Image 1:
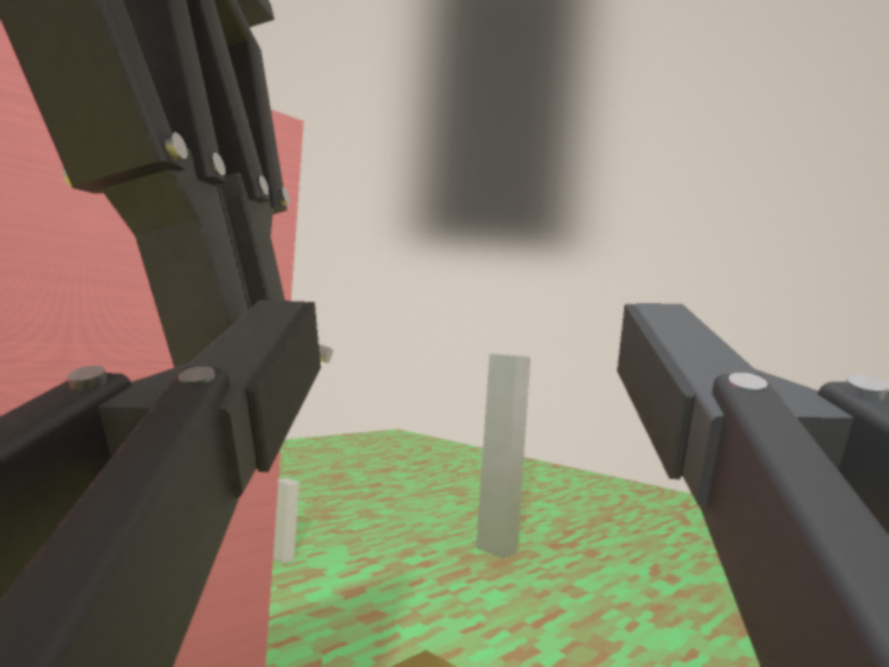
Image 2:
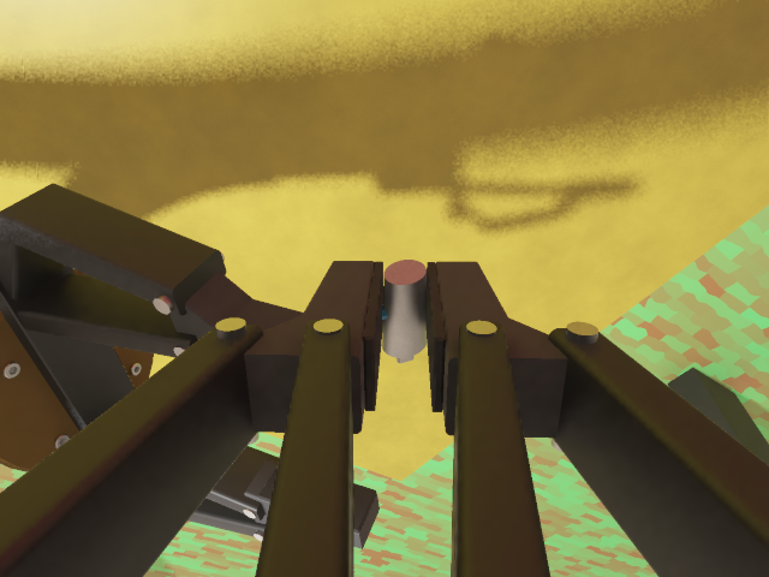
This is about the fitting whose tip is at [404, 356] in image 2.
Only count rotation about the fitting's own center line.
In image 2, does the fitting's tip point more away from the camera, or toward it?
Away

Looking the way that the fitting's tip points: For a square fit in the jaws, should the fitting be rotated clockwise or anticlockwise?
Clockwise
